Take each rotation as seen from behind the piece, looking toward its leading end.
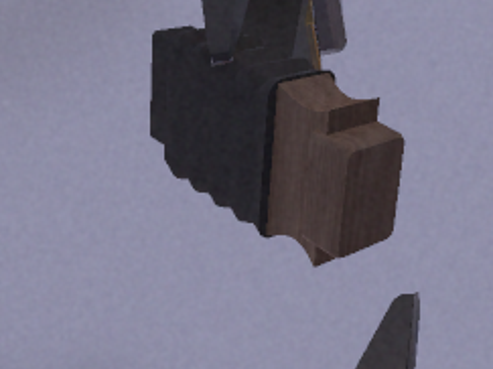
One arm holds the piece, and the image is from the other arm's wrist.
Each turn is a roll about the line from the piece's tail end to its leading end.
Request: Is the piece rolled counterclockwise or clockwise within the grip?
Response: counterclockwise
